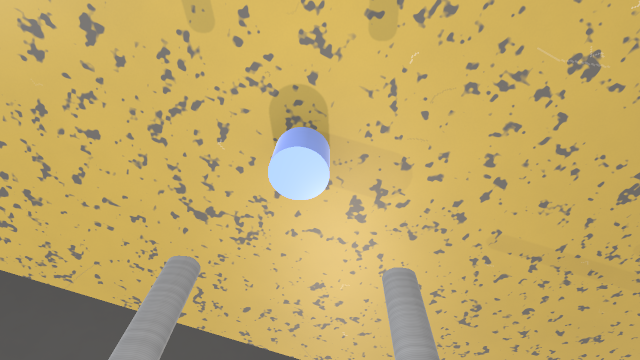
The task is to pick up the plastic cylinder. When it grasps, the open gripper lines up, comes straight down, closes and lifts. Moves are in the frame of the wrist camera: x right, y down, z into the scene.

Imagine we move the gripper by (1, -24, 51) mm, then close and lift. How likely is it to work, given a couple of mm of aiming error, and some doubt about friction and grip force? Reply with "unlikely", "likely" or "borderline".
unlikely
